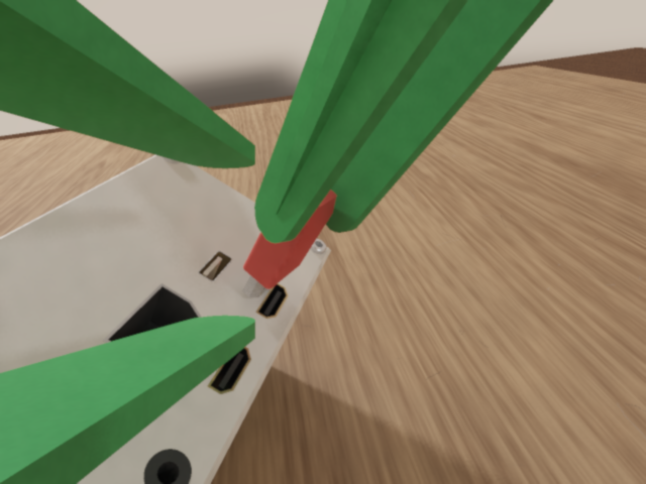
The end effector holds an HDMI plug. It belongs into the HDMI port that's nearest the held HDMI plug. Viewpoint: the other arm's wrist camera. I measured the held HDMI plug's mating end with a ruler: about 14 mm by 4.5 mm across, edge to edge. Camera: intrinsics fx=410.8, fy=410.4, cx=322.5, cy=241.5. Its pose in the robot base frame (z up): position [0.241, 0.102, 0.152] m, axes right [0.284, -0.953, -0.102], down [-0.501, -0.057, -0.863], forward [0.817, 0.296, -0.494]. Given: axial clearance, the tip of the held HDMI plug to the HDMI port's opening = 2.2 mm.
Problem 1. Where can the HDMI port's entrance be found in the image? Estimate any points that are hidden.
[274, 301]
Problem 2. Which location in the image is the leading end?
[261, 285]
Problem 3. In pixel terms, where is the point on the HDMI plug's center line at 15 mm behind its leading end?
[280, 252]
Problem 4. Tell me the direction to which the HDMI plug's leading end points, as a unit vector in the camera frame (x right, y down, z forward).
[-0.44, 0.69, 0.58]
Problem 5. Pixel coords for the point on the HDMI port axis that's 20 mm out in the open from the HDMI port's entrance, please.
[300, 258]
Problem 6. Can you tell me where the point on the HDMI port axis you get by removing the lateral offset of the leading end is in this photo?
[276, 296]
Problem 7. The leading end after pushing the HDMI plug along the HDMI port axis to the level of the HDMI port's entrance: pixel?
[258, 290]
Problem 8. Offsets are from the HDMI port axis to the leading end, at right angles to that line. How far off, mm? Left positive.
6 mm
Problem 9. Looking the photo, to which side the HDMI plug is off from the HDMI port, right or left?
Left
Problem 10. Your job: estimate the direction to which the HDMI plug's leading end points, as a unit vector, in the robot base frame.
[0.00, 0.56, -0.83]
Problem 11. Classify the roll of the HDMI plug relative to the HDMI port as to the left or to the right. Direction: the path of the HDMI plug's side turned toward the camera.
left
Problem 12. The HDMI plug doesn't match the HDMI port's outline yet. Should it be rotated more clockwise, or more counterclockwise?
It should be rotated more counterclockwise.
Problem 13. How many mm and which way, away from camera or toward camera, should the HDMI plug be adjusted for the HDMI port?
1 mm toward the camera.
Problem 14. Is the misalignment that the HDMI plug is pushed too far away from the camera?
Yes
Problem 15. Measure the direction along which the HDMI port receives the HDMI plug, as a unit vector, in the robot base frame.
[0.00, 0.56, -0.83]
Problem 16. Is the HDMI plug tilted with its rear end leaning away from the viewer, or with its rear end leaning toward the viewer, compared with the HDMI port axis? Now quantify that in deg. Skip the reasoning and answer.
0°
